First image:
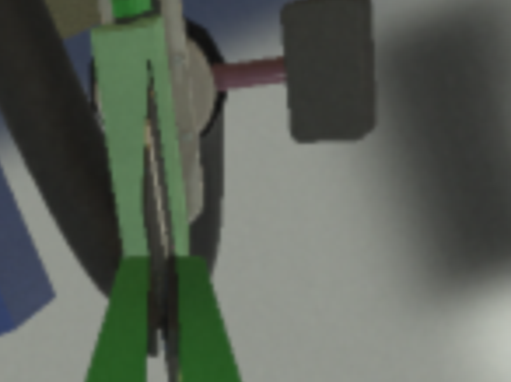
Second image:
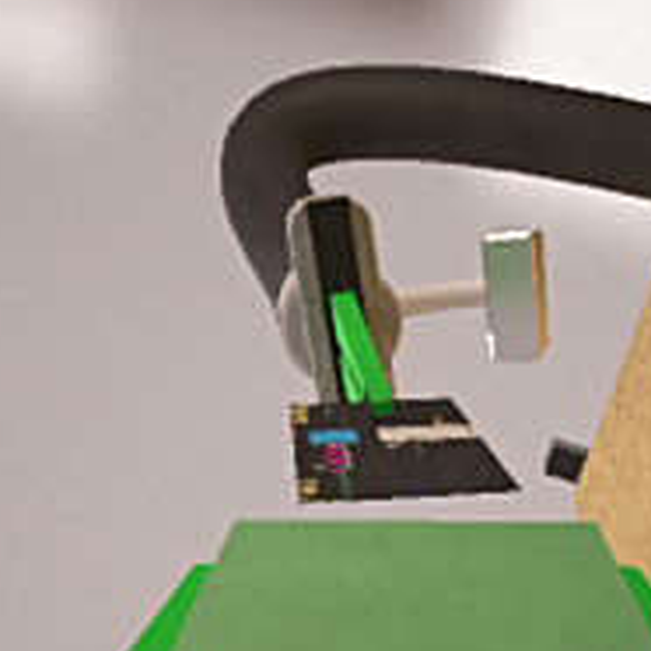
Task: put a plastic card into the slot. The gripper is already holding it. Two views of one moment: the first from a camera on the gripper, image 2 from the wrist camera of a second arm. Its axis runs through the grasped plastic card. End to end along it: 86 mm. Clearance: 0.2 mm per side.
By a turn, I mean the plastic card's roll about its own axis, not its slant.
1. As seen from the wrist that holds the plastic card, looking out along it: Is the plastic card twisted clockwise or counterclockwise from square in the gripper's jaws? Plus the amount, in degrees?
Counterclockwise, 7°

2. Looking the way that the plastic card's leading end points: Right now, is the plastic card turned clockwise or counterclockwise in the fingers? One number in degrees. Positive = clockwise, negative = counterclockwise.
-7
